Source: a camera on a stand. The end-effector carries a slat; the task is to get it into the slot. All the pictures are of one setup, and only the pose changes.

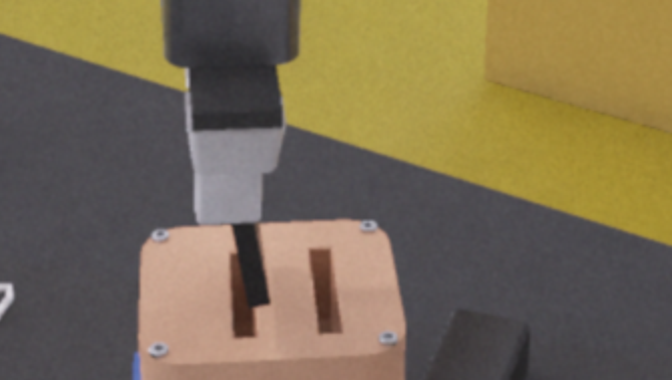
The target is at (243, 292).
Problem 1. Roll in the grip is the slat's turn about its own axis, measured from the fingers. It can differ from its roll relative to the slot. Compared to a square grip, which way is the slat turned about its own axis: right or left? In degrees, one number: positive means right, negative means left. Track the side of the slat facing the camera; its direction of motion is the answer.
2
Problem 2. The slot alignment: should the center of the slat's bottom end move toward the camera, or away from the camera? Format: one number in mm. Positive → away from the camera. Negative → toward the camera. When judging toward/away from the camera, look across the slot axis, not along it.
2.3
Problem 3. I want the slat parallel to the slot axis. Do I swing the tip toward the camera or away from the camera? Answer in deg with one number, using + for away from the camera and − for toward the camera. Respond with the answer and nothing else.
-5
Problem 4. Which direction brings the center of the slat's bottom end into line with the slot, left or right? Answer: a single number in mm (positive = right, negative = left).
-3.2
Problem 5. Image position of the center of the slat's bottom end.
(253, 259)
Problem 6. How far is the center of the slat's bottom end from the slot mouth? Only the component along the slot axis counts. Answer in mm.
12.6 mm

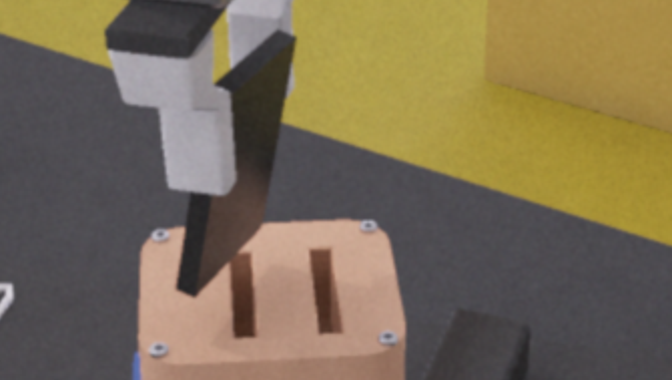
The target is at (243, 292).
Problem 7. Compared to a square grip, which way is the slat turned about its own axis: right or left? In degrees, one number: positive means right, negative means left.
-8
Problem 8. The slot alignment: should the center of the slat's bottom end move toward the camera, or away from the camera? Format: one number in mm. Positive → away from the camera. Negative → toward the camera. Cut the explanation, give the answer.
0.5
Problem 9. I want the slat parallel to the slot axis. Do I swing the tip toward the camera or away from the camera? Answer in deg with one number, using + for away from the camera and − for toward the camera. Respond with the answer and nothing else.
-2
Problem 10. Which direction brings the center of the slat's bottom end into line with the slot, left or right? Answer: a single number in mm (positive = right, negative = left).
6.2
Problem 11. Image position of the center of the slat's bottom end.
(219, 258)
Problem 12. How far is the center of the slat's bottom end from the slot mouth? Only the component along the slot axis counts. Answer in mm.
12.1 mm

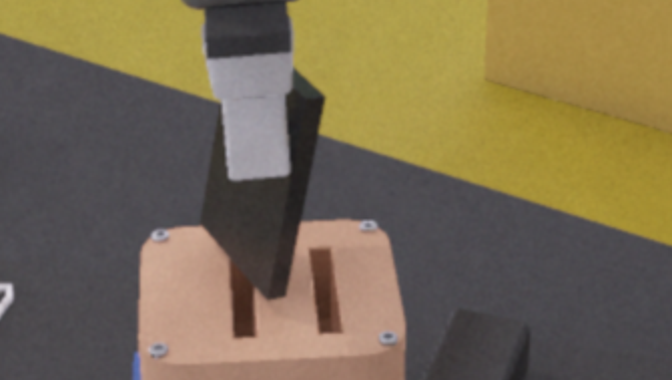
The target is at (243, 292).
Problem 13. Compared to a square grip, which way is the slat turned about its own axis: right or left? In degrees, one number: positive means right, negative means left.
27
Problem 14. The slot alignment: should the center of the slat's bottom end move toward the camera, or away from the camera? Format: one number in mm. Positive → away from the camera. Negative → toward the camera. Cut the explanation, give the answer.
-9.3
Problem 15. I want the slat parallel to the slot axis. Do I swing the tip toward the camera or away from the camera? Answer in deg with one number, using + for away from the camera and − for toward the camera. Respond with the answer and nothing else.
2
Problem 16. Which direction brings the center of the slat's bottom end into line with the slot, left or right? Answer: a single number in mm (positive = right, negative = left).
0.2
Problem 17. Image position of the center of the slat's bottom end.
(241, 260)
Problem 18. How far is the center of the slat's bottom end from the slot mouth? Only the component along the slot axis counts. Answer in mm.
4.6 mm
